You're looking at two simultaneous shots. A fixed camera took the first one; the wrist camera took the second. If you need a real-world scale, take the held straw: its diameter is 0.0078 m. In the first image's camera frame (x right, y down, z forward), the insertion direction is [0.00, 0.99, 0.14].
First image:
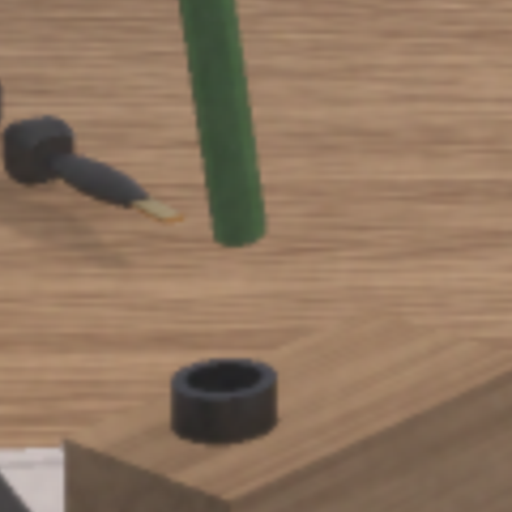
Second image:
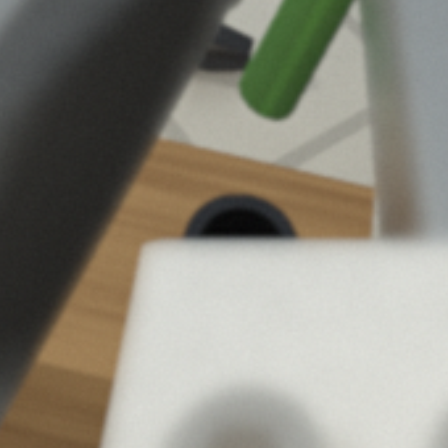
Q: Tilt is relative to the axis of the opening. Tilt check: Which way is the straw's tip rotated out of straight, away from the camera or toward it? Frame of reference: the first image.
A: The tip is rotated 13.0° away from the camera.

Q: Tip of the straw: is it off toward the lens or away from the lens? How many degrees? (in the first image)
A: Away from the lens, 13.0°

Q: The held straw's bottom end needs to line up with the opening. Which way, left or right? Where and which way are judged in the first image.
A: Left

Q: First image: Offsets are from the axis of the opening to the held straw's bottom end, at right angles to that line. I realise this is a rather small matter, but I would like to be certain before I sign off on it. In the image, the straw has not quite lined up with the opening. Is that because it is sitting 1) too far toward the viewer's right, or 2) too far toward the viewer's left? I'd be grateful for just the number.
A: 1

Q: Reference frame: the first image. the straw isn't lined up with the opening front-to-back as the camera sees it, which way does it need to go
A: back, away from the camera

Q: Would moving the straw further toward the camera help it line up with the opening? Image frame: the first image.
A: No

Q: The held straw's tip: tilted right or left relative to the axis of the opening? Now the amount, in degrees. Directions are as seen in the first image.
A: 6.1° right

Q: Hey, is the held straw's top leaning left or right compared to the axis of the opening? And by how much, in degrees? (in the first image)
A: 6.1° left

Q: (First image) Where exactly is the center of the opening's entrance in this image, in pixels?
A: (224, 377)

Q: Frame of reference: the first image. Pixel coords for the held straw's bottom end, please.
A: (240, 232)

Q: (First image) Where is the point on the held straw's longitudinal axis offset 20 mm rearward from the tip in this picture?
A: (223, 111)

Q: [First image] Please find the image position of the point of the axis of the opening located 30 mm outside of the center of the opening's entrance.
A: (220, 178)

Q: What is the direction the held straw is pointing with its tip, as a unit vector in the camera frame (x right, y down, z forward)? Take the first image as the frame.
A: [0.07, 0.93, 0.37]

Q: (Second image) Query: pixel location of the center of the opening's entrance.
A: (241, 246)

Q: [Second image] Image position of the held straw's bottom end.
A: (267, 95)

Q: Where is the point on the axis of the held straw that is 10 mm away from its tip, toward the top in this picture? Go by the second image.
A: (300, 33)

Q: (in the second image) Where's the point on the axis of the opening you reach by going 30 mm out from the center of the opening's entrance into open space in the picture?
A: (284, 65)

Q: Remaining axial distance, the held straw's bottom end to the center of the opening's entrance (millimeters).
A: 22 mm

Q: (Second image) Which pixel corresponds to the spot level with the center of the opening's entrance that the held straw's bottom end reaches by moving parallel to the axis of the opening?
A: (237, 225)

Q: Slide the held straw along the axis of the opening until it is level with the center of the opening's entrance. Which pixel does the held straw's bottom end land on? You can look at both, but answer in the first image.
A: (243, 379)
